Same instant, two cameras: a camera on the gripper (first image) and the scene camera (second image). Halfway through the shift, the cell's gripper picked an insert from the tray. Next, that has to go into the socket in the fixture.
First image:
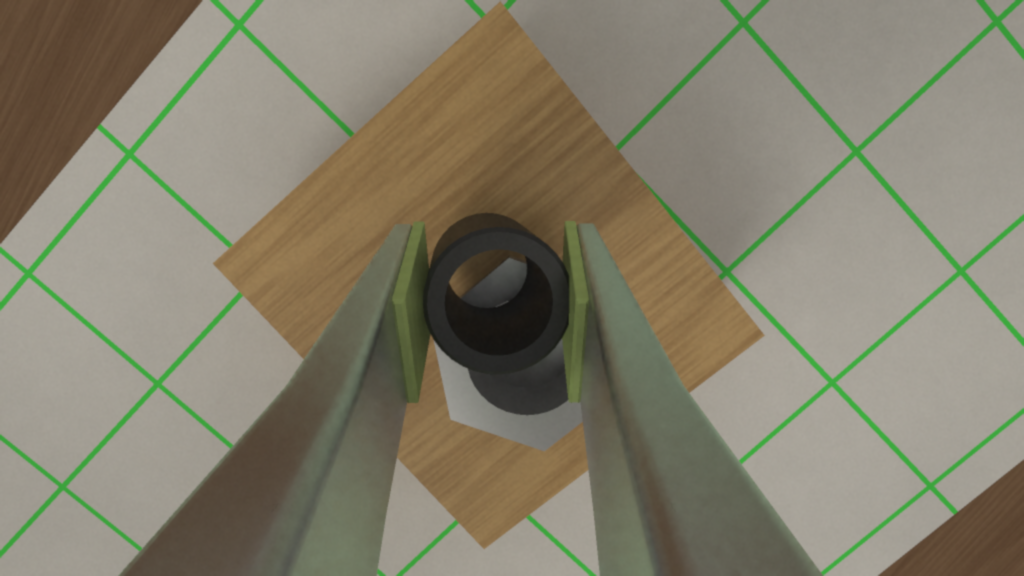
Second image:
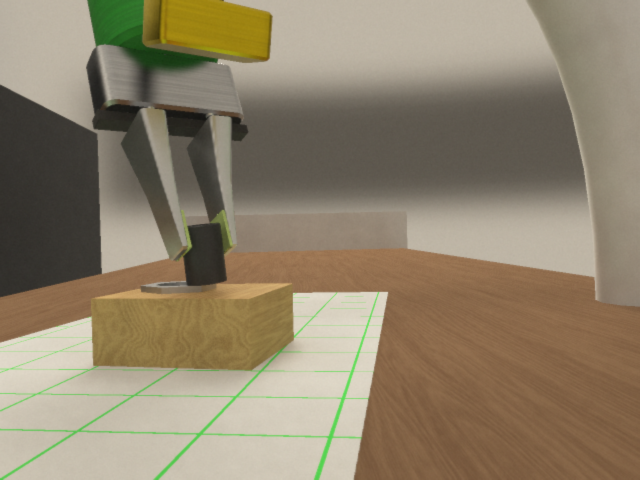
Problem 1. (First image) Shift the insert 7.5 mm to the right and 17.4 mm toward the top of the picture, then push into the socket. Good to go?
No. That move goes the wrong way. Swing the insert's rear end 6 deg to the left, pivoting on its leading end. Shift the insert 7.5 mm to the right and 17.4 mm toward the bottom of the picture. Then slide it straight in.

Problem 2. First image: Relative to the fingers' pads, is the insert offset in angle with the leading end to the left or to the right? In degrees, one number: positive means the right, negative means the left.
-6
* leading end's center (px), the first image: [487, 268]
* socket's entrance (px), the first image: [527, 357]
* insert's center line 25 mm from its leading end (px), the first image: [496, 296]
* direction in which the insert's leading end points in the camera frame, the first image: [-0.10, -0.19, 0.98]
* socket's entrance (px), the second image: [179, 283]
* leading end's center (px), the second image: [207, 282]
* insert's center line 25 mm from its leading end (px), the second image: [201, 234]
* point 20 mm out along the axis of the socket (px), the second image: [178, 246]
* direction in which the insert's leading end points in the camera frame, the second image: [0.10, 0.99, 0.08]
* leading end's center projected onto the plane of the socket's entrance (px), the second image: [207, 284]
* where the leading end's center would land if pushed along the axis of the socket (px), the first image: [487, 267]
